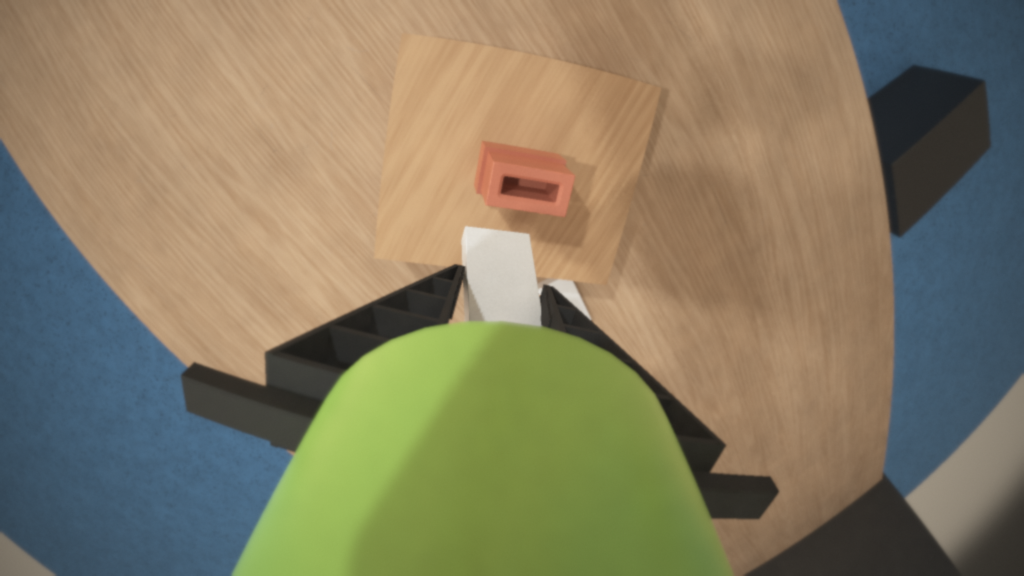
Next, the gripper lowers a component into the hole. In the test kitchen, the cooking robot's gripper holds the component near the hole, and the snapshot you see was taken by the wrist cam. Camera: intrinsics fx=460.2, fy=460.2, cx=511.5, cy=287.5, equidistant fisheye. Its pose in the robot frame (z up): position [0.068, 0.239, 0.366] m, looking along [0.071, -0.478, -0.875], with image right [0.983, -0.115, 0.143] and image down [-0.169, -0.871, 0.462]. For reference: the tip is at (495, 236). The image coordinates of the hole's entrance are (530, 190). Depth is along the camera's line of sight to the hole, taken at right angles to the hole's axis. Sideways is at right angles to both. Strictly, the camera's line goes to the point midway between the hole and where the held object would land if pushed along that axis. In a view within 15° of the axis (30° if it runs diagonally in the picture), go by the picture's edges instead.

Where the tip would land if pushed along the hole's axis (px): (487, 211)
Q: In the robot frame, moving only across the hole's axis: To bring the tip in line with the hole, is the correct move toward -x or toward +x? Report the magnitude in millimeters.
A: +x, 20.5 mm
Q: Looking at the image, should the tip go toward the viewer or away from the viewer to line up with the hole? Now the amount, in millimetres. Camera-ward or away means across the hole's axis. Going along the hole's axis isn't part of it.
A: Toward, 0.5 mm
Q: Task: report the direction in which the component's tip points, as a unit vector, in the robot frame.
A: [0.08, 0.42, -0.90]
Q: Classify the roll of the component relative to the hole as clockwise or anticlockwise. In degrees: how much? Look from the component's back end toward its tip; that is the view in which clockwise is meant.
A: Clockwise, 1°
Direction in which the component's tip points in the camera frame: [-0.09, -0.80, 0.60]
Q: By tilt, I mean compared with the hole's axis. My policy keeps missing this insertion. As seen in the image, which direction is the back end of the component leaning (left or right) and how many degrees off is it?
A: Left, 12 degrees
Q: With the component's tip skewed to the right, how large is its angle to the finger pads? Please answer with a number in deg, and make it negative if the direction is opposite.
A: -12
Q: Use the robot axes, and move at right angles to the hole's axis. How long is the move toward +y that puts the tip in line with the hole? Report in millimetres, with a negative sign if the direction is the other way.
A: 7.0
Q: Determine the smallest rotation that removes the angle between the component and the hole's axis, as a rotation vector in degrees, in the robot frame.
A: [-25, 5, 0]
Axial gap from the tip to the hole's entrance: 31.3 mm
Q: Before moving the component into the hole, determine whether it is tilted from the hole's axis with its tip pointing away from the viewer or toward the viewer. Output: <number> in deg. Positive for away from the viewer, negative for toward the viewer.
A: -22
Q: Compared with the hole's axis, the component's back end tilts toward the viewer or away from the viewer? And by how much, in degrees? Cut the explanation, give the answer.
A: Away, 22°
